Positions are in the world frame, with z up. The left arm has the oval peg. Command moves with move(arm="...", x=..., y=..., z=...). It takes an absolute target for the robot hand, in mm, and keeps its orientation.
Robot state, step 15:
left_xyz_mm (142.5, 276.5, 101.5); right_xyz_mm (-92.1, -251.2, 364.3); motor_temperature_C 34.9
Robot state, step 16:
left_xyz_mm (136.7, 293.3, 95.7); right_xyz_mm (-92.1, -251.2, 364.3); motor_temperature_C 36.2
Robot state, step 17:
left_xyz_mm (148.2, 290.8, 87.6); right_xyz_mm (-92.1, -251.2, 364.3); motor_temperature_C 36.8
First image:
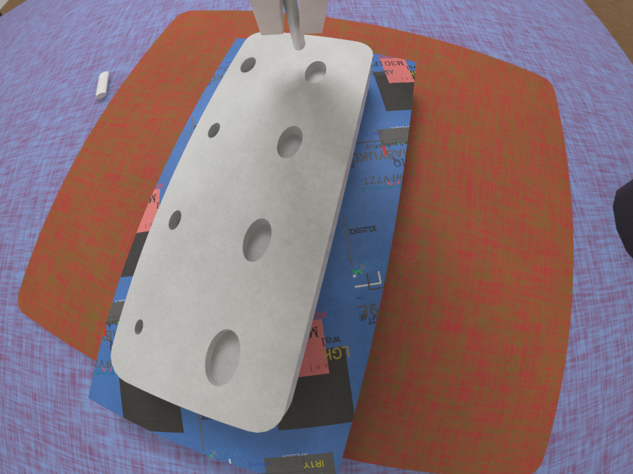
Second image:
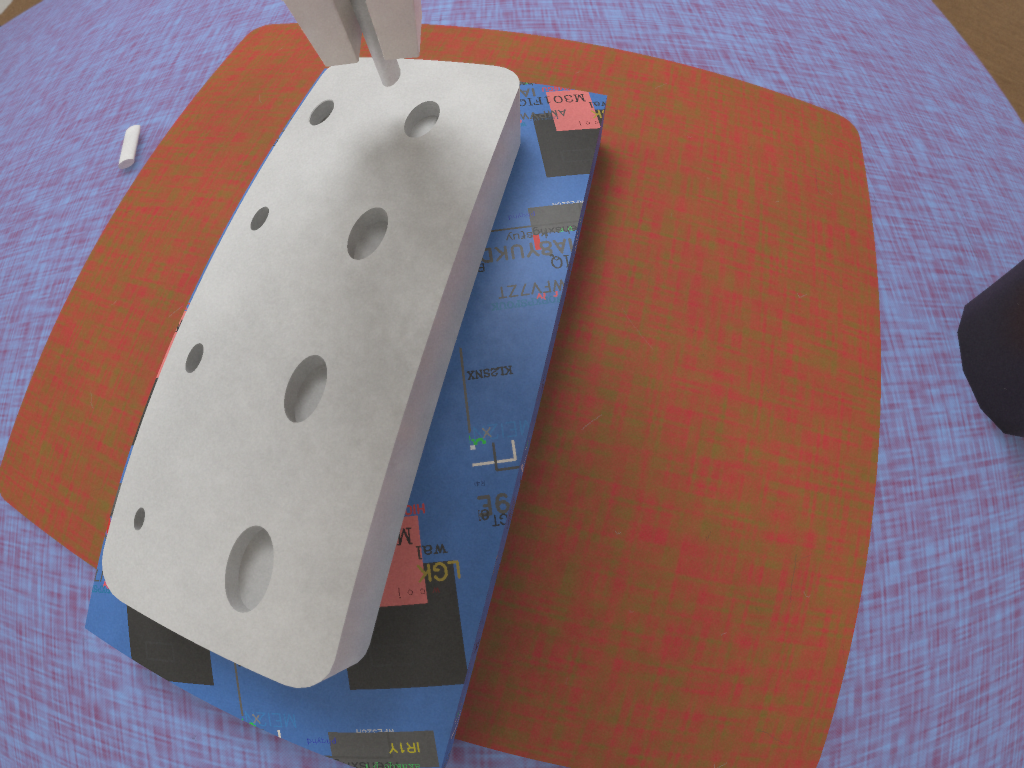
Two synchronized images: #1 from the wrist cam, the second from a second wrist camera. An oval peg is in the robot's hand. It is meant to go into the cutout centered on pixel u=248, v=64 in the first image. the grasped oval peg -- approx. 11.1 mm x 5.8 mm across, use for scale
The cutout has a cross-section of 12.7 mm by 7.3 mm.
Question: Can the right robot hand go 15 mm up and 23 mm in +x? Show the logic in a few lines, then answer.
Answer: Now at (-92.1, -251.2, 364.3)
Move by (23.0, 0.0, 15.0)
x: -92.1 + 23.0 = -69.1
y: -251.2 + 0.0 = -251.2
z: 364.3 + 15.0 = 379.3
=> move(arm="right", x=-69.1, y=-251.2, z=379.3)
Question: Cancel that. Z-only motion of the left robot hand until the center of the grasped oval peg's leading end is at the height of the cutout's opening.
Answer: move(arm="left", x=148.2, y=290.8, z=71.6)
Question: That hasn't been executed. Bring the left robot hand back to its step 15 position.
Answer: move(arm="left", x=142.5, y=276.5, z=101.5)
